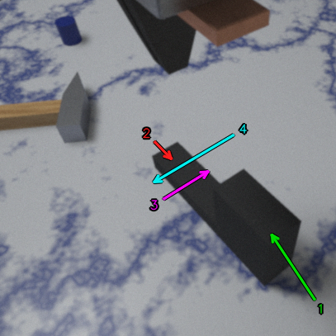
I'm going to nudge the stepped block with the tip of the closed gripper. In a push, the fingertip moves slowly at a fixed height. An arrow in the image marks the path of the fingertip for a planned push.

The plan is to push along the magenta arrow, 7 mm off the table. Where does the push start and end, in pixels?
From [163, 198] to [207, 171]

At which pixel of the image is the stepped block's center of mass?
[234, 214]

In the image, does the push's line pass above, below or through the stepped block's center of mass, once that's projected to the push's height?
Above it

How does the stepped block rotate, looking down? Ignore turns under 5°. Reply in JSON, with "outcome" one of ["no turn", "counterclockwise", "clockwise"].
{"outcome": "clockwise"}
